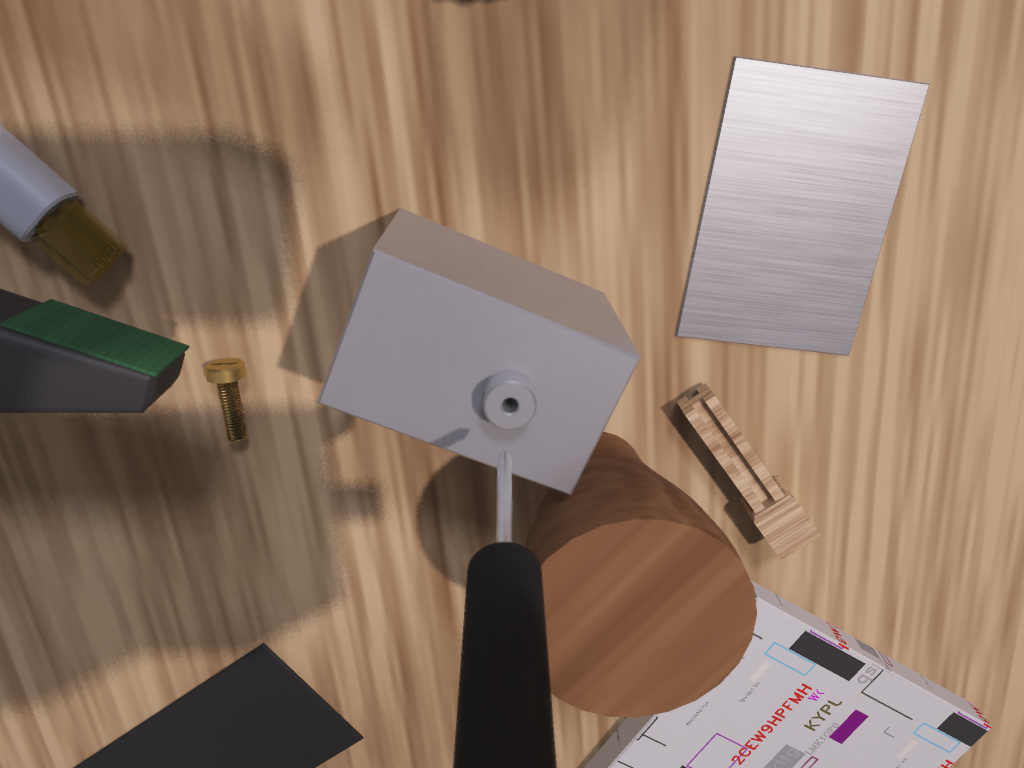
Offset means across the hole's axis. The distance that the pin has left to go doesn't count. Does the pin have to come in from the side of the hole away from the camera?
Yes
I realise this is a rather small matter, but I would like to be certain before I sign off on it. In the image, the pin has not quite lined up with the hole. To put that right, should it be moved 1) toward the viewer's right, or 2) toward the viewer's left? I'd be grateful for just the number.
1
